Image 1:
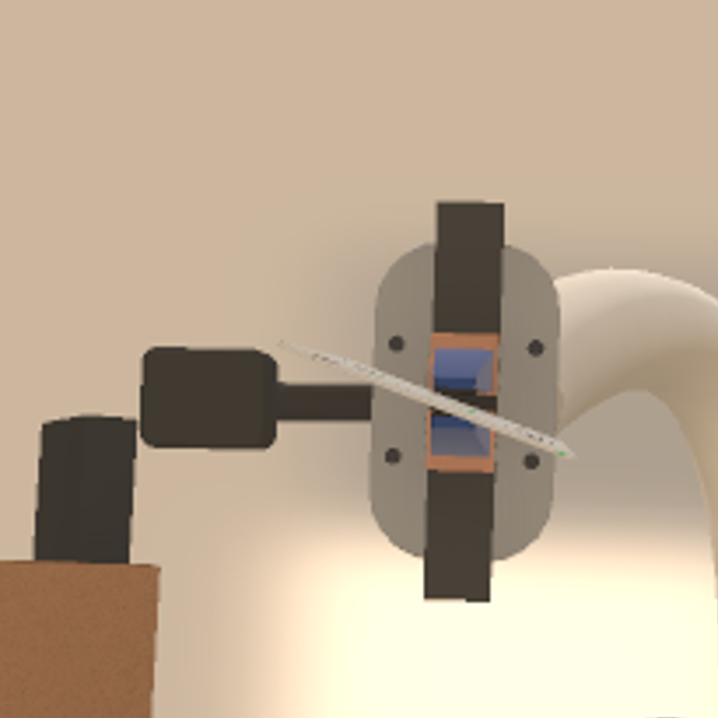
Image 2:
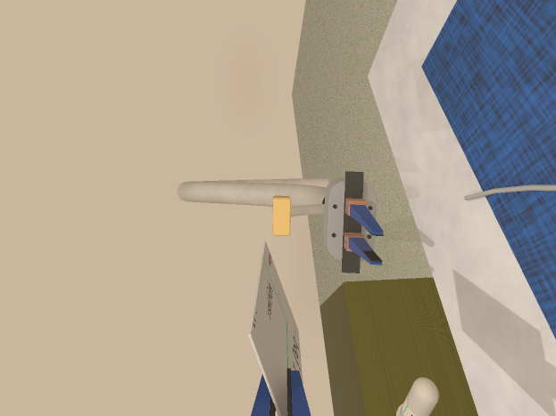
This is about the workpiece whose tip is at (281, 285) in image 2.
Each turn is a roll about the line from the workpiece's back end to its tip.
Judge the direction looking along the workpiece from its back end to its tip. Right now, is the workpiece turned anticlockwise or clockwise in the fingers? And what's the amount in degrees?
Anticlockwise, 19 degrees

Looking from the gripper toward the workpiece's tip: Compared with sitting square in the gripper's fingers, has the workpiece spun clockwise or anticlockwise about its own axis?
Anticlockwise

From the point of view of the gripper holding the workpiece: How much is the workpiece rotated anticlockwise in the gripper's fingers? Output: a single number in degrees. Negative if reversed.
+19

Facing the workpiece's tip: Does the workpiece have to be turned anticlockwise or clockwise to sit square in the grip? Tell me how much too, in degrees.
Anticlockwise, 19 degrees
